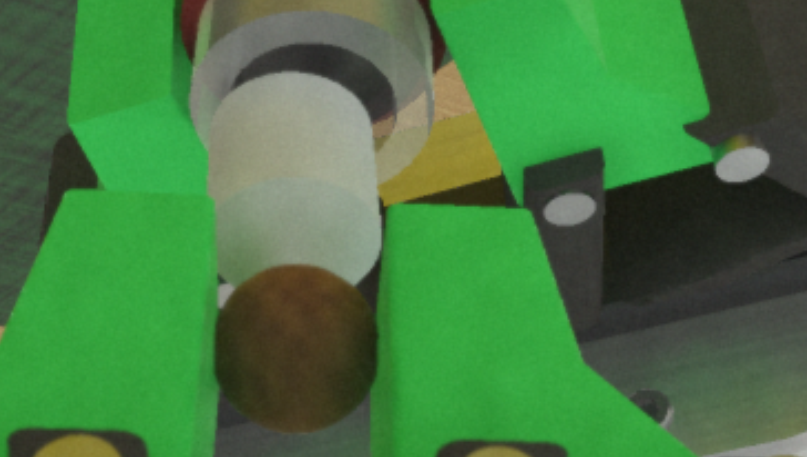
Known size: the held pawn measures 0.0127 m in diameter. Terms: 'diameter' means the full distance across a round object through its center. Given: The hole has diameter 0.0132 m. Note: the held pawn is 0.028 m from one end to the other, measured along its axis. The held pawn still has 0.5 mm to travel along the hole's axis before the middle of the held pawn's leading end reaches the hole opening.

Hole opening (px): [312, 111]
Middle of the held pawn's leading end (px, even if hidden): [291, 133]
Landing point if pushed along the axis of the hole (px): [291, 129]

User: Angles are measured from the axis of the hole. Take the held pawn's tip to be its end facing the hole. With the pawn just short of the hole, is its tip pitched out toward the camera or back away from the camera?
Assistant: Back away from the camera

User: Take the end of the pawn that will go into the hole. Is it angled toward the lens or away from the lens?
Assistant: Away from the lens

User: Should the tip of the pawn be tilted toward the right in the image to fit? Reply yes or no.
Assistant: yes

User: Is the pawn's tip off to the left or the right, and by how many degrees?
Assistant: The left, 3°

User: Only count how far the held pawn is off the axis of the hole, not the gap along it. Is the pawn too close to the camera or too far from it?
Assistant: Too far

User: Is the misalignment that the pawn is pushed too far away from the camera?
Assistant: Yes
